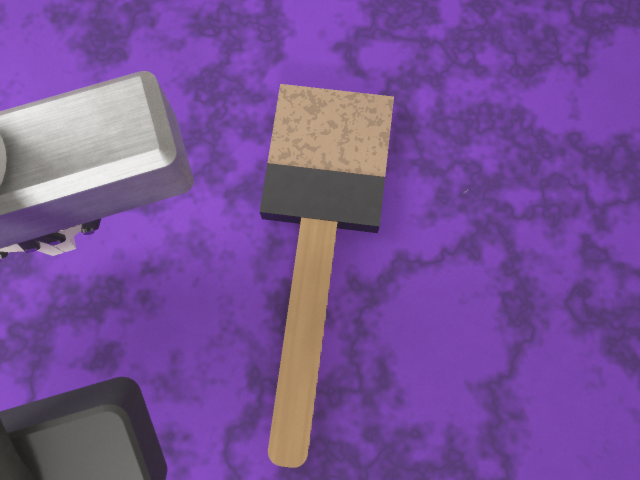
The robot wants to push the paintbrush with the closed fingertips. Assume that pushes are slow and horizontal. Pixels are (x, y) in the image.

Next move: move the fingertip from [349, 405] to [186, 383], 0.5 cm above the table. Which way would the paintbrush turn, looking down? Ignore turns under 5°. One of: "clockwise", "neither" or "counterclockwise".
clockwise
